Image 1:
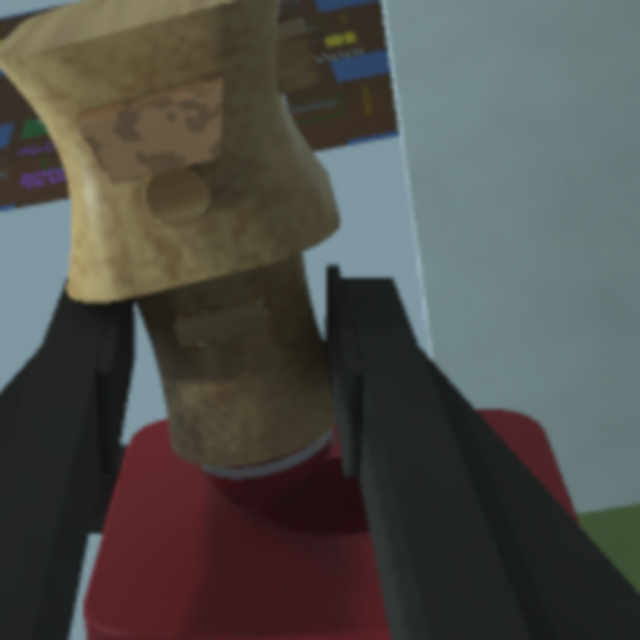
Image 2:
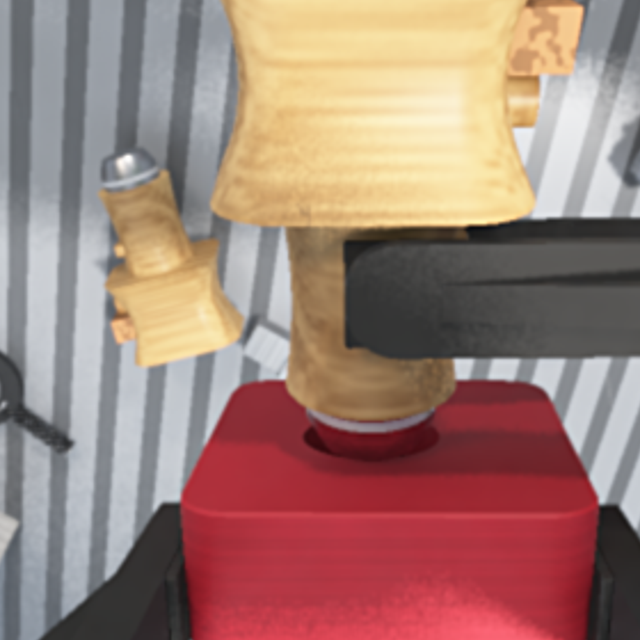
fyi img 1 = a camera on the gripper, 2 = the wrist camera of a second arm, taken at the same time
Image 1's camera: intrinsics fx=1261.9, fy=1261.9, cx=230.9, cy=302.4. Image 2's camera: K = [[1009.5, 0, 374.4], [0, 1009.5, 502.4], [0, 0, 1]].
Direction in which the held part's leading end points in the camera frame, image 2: [0.00, 0.83, 0.56]
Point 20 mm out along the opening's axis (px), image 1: (325, 305)
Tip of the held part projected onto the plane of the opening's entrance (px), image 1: (276, 495)
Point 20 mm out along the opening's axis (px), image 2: (370, 254)
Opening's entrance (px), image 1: (332, 494)
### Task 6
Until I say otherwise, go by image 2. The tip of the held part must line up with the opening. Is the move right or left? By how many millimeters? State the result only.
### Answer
0.0 mm
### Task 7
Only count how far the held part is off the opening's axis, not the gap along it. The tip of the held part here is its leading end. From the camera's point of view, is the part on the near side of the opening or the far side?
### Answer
The near side.
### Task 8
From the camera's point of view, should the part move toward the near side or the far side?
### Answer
Toward the far side.
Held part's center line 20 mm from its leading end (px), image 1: (223, 295)
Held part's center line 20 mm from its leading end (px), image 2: (371, 254)
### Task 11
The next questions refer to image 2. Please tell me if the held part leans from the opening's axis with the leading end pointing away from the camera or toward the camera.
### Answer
Away
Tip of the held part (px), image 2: (371, 436)
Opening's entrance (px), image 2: (371, 435)
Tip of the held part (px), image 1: (275, 479)
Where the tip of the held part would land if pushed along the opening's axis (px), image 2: (371, 452)
